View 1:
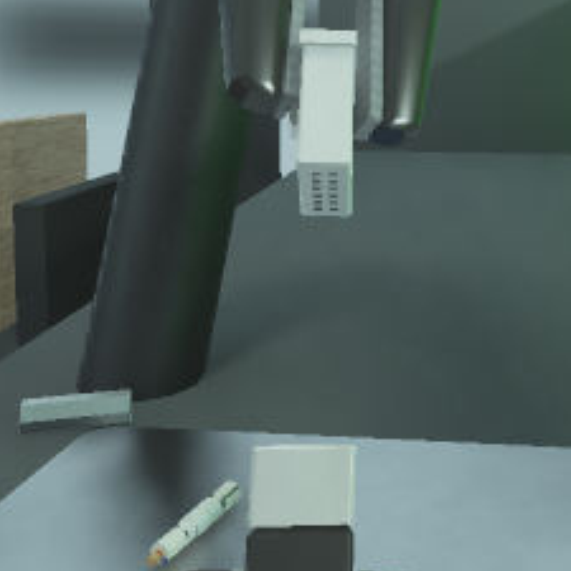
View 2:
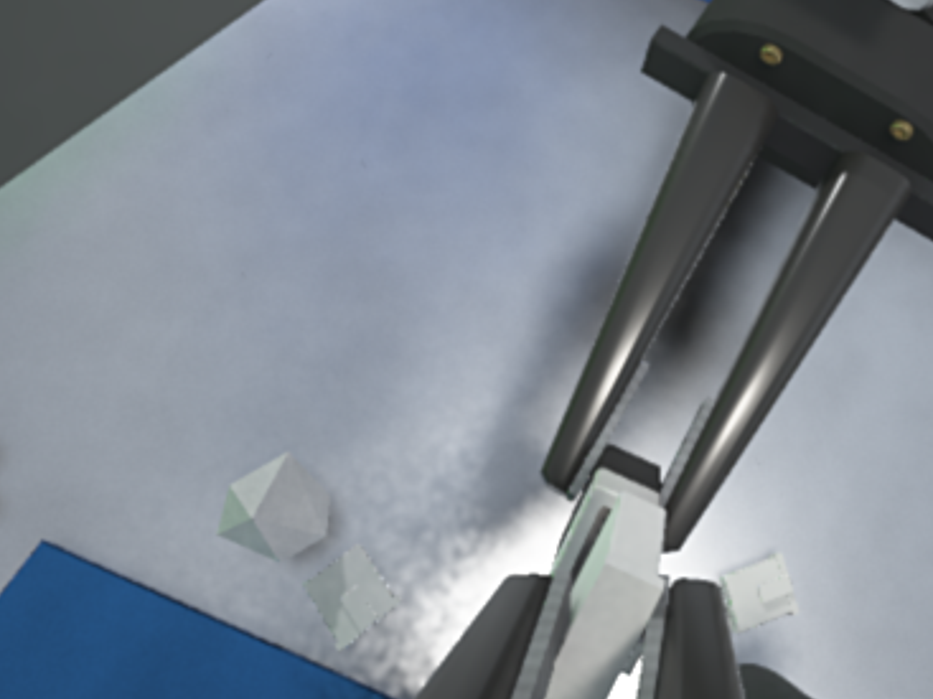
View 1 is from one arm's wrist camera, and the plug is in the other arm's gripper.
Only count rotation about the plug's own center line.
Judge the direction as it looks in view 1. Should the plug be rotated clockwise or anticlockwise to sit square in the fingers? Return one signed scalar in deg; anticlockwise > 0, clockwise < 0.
-24
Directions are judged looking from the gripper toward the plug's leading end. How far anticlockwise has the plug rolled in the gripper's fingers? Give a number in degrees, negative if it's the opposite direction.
-24
